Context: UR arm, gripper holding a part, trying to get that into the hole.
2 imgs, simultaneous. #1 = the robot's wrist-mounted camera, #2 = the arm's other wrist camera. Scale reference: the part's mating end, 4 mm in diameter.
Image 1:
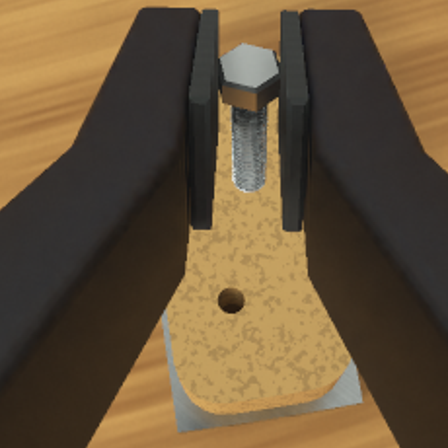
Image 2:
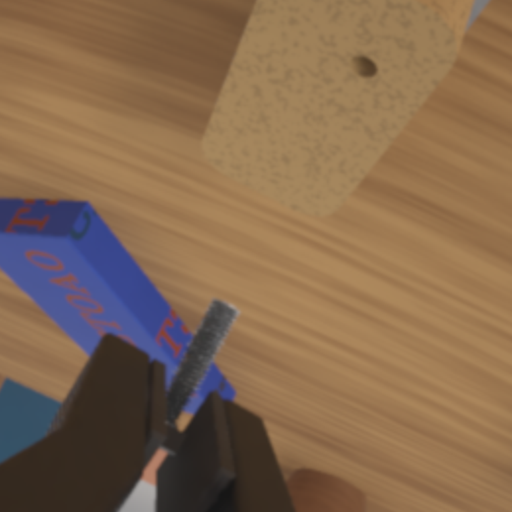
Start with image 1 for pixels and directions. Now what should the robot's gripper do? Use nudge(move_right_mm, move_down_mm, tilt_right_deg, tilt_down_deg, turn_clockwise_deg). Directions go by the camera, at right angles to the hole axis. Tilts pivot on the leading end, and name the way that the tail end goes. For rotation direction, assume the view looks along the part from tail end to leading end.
nudge(-2.6, 3.9, 0, 15, 0)
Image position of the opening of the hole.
(231, 300)
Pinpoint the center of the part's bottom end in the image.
(249, 179)
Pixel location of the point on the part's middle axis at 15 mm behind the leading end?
(249, 94)
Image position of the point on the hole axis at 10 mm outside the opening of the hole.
(230, 285)
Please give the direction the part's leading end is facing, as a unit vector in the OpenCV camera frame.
[0.00, 0.68, 0.73]
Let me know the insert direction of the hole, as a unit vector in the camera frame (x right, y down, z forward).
[-0.01, 0.47, 0.88]
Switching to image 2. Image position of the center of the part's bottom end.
(226, 304)
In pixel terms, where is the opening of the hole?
(363, 66)
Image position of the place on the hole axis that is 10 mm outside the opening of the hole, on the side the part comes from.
(343, 111)
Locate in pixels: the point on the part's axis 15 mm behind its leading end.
(169, 411)
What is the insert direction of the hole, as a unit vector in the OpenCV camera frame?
[0.41, -0.87, 0.26]
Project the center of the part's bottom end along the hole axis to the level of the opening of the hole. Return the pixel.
(336, 70)
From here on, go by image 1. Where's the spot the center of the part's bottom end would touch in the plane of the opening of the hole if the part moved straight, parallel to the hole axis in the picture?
(247, 277)
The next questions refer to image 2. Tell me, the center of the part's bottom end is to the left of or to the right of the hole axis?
left
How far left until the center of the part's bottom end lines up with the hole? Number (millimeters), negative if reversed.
-3.5
